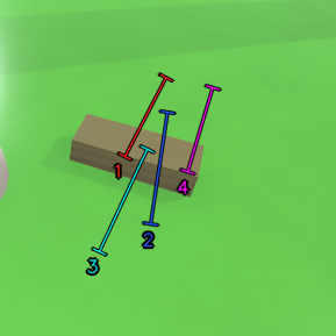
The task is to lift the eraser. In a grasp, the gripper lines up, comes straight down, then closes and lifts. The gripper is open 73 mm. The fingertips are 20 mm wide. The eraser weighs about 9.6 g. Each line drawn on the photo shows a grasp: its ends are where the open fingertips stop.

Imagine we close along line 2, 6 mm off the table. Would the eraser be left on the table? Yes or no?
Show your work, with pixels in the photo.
Open fingertips: (150, 224) and (167, 112)
Way in: clear.
The fingers overlap it by 5 mm from their tips.
Width at the pads: 21 mm
Once gripped, the pads press on it head-on.
Weight: about 9.6 g
Center of mass: (135, 152), 10 mm horizontally from the middle of where it's gripped
The pads can hold that.
Answer: No
